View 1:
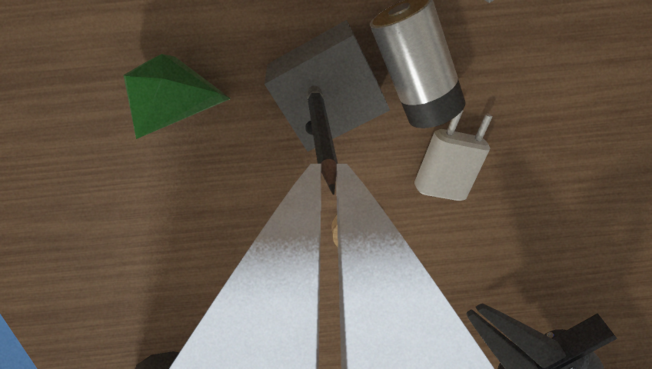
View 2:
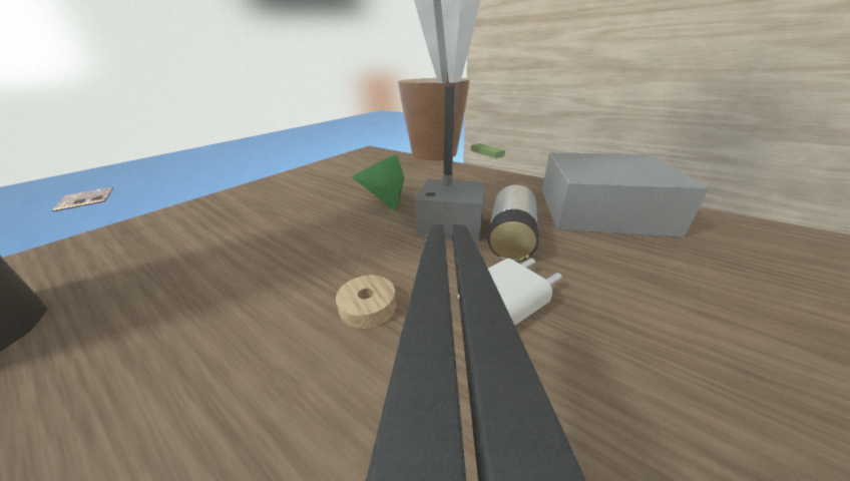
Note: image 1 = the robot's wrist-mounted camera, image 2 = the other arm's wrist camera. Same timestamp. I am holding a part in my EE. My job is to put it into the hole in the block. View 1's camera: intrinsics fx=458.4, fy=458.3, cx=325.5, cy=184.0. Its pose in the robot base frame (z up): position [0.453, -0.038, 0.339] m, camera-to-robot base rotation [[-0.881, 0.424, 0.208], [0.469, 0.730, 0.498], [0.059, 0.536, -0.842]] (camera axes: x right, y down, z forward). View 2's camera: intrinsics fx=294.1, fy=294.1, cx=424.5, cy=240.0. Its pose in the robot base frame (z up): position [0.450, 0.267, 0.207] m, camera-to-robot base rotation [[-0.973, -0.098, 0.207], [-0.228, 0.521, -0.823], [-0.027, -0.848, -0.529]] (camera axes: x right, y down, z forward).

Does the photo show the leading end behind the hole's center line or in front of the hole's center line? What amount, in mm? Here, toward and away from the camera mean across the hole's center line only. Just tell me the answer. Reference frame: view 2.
16 mm behind
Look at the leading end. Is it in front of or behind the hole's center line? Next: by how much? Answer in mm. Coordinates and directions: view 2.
16 mm behind
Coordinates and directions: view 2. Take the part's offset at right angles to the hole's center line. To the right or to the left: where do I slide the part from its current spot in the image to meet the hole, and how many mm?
To the left, 14 mm
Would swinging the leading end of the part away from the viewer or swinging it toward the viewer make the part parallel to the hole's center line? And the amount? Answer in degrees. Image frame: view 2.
3° toward
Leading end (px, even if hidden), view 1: (314, 92)
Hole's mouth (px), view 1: (313, 127)
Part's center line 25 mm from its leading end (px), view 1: (318, 113)
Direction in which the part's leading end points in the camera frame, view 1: [-0.10, -0.56, 0.82]
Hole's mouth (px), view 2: (430, 194)
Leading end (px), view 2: (447, 184)
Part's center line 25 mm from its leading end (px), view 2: (448, 153)
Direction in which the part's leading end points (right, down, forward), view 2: [0.02, 0.82, 0.57]
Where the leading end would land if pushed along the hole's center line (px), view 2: (447, 186)
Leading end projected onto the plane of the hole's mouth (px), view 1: (314, 90)
